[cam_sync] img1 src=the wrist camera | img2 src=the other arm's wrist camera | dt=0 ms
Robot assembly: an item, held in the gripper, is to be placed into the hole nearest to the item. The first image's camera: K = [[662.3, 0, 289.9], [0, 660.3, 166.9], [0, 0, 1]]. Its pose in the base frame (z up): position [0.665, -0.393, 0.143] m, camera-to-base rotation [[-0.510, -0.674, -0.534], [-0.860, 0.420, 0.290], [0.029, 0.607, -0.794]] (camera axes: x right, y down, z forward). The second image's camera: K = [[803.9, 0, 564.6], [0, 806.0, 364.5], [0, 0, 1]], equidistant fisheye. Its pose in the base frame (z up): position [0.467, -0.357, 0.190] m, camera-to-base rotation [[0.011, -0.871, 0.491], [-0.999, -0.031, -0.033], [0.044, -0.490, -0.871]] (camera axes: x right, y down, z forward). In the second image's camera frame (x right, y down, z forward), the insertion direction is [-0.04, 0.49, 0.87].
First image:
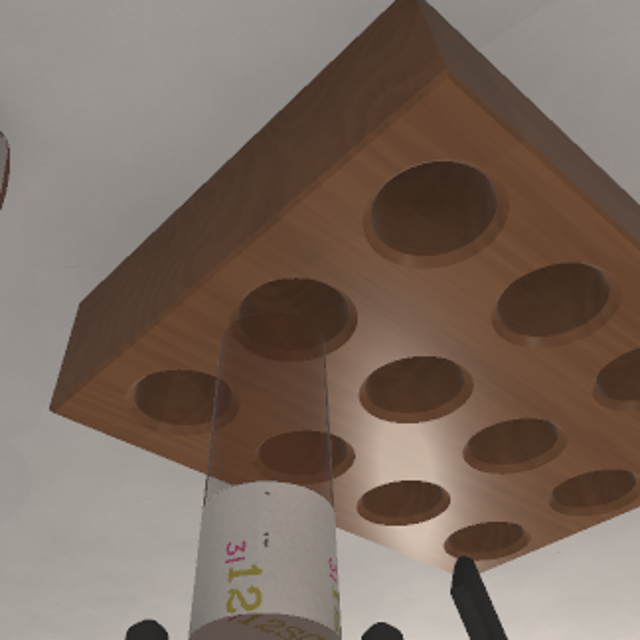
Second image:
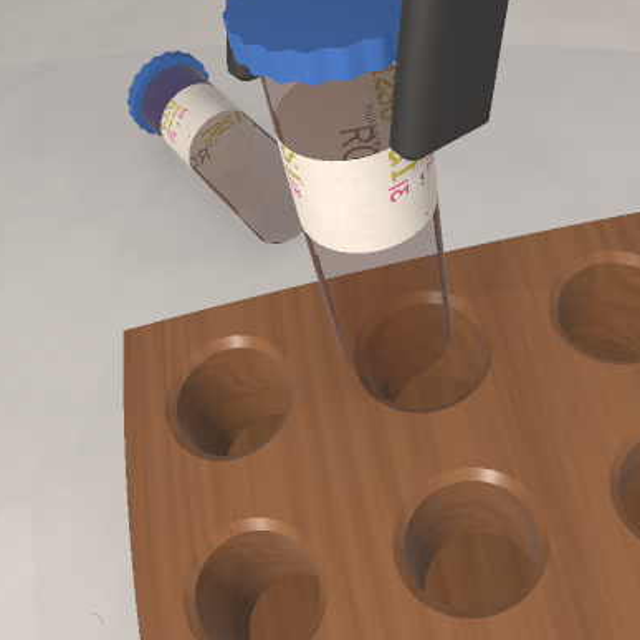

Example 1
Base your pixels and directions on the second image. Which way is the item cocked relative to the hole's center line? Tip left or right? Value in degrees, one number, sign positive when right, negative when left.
-1
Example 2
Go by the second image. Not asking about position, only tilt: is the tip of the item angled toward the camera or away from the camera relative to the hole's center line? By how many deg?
3 deg toward
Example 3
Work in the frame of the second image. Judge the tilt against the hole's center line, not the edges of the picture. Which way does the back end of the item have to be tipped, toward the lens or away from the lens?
Toward the lens
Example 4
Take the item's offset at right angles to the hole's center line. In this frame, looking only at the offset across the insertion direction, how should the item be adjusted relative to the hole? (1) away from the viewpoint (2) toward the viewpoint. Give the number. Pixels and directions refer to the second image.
2
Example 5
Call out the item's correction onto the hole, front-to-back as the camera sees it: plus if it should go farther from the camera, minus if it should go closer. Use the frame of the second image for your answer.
-2 mm
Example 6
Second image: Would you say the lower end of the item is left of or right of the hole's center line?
left
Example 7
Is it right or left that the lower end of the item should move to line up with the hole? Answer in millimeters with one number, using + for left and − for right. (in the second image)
-5
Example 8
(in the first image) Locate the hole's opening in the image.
(293, 322)
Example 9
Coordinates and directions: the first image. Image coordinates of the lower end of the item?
(272, 344)
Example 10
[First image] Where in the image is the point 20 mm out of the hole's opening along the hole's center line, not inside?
(296, 395)
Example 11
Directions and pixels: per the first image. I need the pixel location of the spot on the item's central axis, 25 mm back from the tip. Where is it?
(270, 439)
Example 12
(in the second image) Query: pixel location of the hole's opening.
(422, 349)
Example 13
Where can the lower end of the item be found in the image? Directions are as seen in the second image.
(395, 335)
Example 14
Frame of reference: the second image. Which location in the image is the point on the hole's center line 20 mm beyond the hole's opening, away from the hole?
(412, 297)
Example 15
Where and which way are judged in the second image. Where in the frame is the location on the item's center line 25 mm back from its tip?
(379, 259)
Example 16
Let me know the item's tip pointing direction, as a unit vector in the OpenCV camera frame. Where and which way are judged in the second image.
[-0.05, 0.54, 0.84]
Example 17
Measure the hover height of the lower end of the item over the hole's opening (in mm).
5
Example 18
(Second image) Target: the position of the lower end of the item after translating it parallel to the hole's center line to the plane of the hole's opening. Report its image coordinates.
(398, 346)
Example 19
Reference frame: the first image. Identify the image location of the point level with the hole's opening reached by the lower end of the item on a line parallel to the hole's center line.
(272, 328)
